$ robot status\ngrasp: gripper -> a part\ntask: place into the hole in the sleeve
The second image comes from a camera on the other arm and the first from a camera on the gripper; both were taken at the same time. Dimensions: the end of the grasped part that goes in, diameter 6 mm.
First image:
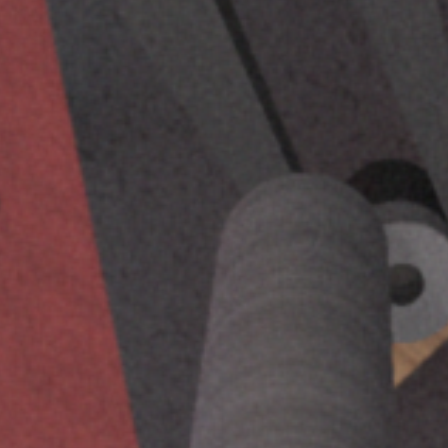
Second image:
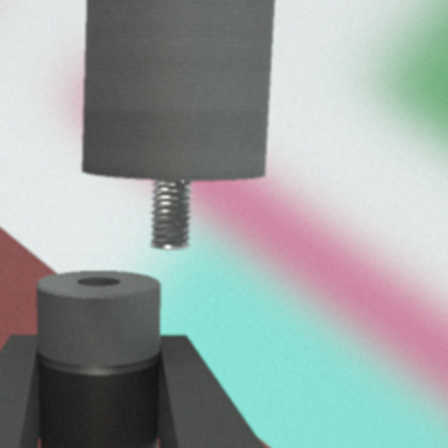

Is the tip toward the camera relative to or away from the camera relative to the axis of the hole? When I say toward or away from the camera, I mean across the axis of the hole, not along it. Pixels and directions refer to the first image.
Toward
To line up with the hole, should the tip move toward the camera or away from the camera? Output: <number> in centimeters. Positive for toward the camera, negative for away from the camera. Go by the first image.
-1.26
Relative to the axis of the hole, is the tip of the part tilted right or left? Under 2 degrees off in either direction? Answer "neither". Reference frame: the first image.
neither
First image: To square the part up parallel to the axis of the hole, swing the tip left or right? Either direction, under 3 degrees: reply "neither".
neither
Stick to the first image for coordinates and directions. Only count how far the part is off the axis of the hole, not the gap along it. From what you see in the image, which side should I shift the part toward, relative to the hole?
The right
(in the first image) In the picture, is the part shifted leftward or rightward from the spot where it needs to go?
It's shifted leftward.
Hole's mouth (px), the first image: [402, 284]
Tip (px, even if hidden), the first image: [304, 236]
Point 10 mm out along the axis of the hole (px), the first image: [405, 305]
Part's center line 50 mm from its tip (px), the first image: [298, 355]
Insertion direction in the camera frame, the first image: [0.03, -0.47, 0.88]
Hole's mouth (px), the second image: [98, 281]
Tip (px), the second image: [169, 246]
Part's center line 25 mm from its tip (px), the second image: [177, 60]
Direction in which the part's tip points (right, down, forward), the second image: [-0.01, 0.95, 0.32]
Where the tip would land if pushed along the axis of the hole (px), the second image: [167, 305]
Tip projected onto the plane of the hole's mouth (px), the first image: [304, 220]
